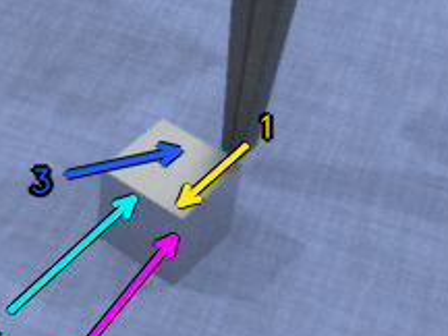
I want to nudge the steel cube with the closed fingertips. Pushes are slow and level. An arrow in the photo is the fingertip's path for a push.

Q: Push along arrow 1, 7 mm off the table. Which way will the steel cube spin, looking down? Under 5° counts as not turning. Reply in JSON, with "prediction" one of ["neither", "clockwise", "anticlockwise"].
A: {"prediction": "neither"}
